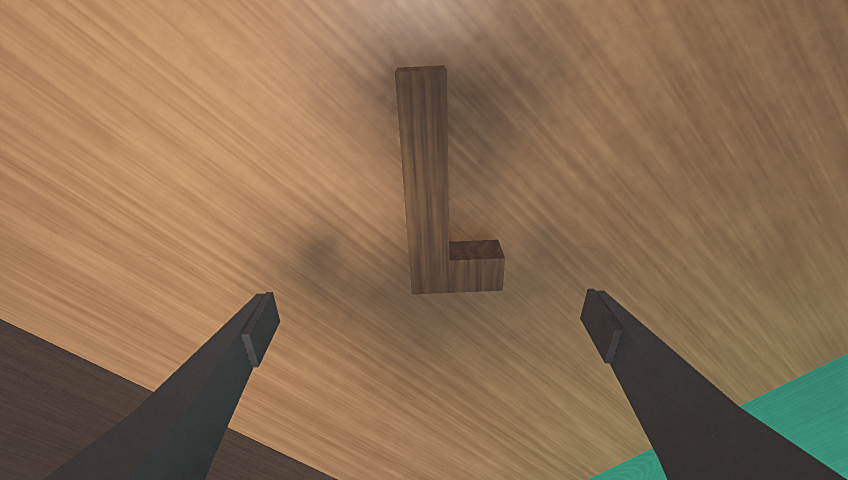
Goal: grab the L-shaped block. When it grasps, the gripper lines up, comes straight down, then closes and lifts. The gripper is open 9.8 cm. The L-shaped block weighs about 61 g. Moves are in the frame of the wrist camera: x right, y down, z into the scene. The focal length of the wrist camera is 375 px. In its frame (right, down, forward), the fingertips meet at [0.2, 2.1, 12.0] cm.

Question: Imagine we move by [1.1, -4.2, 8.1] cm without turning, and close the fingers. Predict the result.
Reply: The fingers miss it, and close on air.

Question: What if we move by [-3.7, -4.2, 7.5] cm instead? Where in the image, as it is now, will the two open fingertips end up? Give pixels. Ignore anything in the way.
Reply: [262, 199] and [451, 198]

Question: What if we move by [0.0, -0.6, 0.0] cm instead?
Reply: [277, 286] and [583, 283]

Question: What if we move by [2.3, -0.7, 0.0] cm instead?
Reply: [348, 283] and [654, 280]
